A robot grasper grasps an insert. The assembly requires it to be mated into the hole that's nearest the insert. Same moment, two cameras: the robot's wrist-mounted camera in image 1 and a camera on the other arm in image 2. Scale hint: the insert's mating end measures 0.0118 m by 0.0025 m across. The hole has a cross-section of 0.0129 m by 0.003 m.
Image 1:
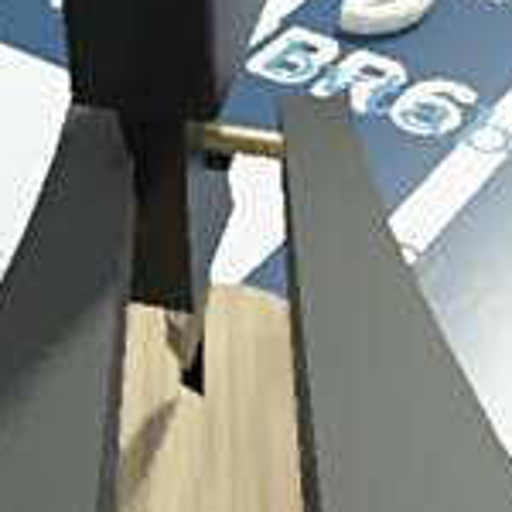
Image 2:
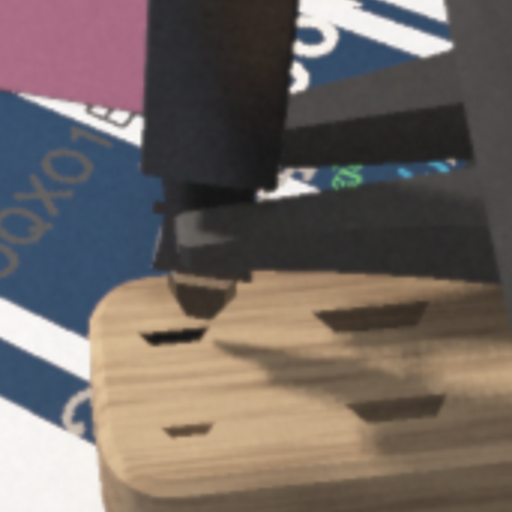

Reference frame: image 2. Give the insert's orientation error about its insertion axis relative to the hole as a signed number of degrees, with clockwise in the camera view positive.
15°
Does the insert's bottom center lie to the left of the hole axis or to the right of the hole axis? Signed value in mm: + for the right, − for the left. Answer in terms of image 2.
+4
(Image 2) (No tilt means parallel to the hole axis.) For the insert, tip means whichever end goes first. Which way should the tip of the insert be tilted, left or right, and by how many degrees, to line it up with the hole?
Right, 2 degrees
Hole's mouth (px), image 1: [191, 357]
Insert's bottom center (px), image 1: [189, 350]
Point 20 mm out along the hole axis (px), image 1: [188, 225]
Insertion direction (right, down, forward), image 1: [0.01, 0.83, 0.55]
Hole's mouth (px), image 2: [174, 336]
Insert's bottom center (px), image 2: [199, 316]
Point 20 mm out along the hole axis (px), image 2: [176, 261]
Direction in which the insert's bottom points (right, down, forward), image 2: [-0.04, 0.80, 0.60]
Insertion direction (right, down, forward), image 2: [0.00, 0.81, 0.59]
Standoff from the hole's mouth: 5 mm
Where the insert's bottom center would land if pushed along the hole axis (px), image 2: [198, 335]
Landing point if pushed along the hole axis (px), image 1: [190, 383]
